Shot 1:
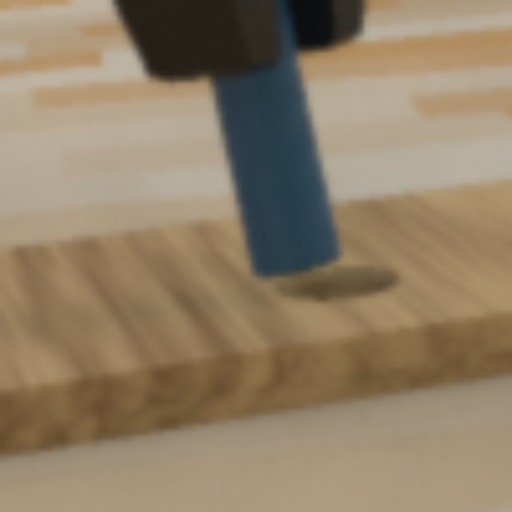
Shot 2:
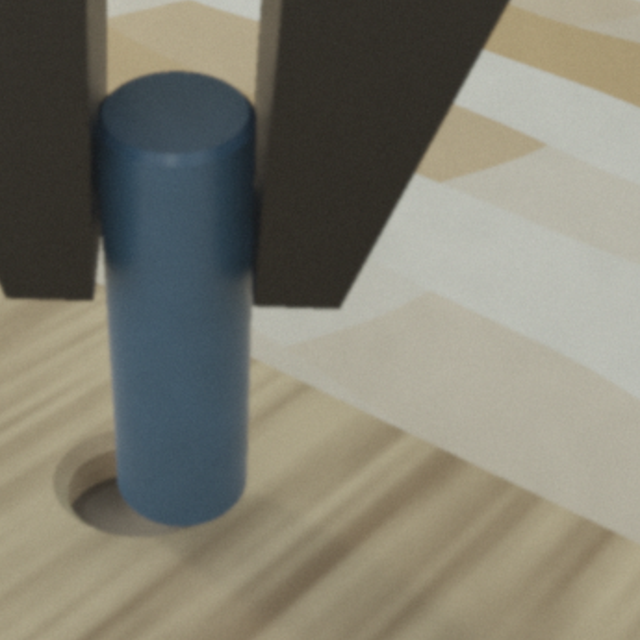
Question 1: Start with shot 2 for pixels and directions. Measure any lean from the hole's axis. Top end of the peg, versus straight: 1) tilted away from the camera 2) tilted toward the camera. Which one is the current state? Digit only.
2

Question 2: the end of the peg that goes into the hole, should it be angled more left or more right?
left

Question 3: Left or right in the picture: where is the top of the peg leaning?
Left

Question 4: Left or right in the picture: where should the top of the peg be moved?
Right

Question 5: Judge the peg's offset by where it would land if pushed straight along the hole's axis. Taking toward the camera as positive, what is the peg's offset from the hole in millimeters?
2.7 mm

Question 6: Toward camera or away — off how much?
2.7 mm toward the camera.

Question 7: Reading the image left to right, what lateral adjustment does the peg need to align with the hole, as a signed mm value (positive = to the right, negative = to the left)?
-3.4 mm

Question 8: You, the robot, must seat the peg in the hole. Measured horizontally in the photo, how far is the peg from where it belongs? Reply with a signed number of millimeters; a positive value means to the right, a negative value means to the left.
+3.4 mm
